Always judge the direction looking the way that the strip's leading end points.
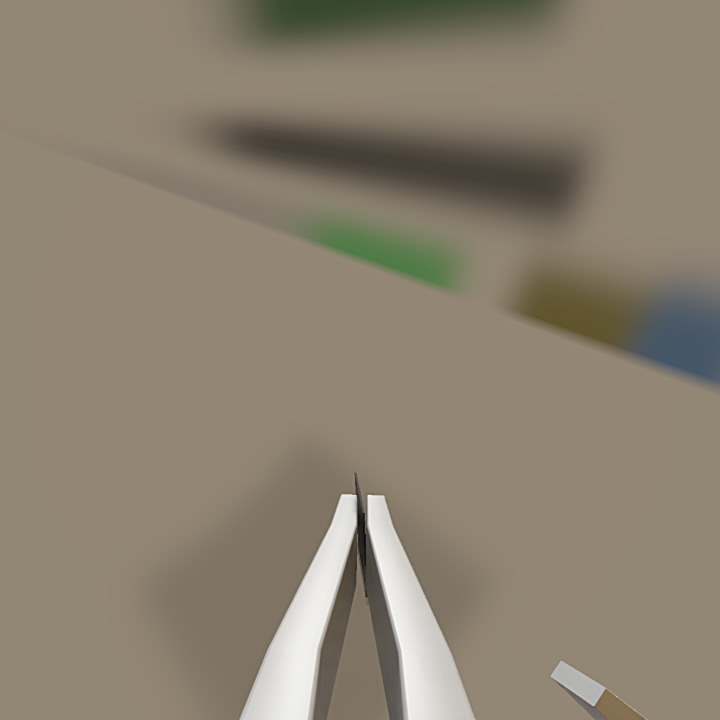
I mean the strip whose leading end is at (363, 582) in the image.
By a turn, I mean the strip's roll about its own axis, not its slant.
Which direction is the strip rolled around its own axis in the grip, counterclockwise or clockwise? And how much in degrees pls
10° counterclockwise
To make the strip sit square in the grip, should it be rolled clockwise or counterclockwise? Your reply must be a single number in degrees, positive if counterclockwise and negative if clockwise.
-10
